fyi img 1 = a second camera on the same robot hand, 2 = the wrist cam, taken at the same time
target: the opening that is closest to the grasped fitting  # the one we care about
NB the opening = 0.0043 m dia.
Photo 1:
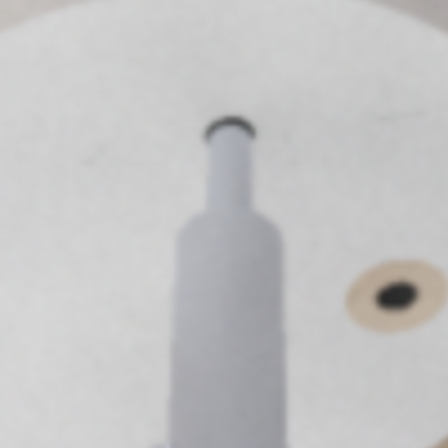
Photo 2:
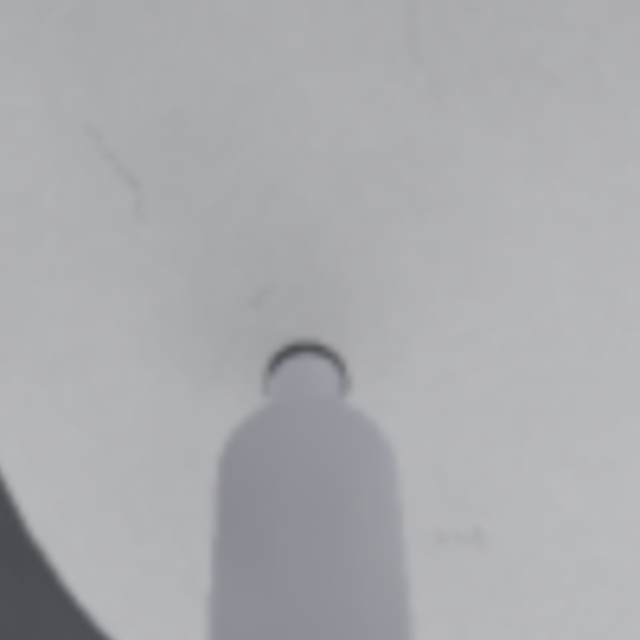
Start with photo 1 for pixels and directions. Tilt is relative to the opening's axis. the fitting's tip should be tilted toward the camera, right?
yes
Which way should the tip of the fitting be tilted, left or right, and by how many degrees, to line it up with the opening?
Left, 7 degrees
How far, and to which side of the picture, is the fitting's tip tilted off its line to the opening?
7° to the right
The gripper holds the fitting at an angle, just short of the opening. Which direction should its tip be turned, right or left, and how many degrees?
Left, 7 degrees
